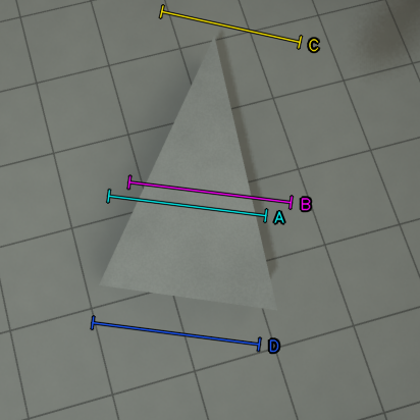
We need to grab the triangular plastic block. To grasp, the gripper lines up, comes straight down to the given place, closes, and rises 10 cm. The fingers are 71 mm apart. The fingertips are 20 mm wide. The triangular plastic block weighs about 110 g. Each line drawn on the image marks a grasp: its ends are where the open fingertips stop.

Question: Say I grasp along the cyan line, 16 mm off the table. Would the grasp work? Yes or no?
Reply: Yes
